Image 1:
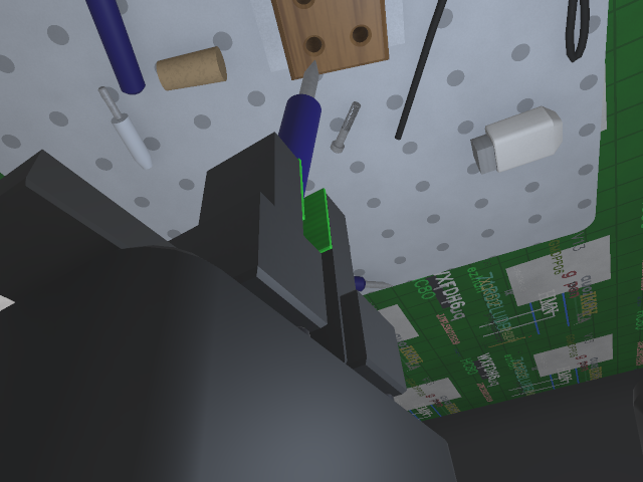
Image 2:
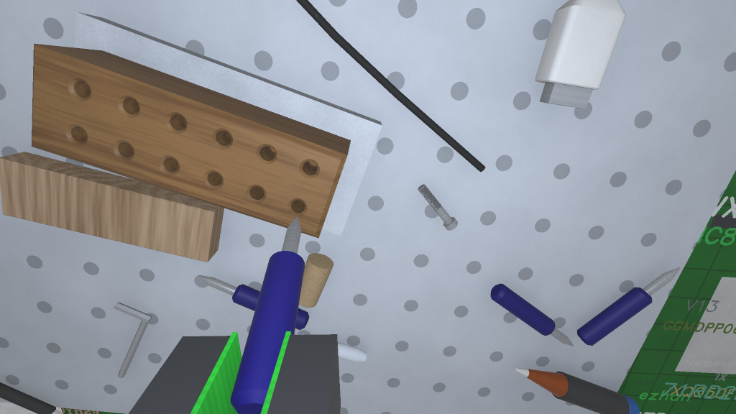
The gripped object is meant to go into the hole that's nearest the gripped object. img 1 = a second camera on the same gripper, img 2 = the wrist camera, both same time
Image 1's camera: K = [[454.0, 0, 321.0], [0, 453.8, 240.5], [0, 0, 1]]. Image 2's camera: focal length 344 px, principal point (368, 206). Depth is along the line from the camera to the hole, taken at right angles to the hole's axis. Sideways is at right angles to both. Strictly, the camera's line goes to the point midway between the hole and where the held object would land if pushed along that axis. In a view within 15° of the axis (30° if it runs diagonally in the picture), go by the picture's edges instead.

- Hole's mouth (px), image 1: (314, 46)
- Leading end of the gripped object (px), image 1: (314, 61)
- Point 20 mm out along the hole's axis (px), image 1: (317, 72)
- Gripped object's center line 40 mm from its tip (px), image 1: (296, 138)
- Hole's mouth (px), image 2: (297, 207)
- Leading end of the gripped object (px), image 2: (296, 217)
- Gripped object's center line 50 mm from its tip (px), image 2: (273, 325)
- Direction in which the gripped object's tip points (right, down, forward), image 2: [-0.04, -0.58, 0.81]
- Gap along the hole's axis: 9 mm
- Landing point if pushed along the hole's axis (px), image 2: (300, 209)
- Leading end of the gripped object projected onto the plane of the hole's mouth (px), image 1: (313, 50)

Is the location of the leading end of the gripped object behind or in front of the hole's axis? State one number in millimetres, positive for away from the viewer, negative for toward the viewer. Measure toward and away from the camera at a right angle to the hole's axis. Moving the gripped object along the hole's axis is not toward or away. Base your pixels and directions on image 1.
2

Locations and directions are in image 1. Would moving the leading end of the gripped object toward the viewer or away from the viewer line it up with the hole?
Toward

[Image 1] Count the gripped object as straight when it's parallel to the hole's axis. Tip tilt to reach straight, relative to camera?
8° away from the camera.

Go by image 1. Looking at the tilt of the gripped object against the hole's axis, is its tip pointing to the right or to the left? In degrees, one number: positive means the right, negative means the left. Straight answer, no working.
13

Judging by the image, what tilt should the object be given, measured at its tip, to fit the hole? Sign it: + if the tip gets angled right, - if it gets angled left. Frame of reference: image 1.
-13°

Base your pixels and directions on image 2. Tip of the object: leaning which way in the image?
Left

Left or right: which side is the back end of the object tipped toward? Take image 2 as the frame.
Right
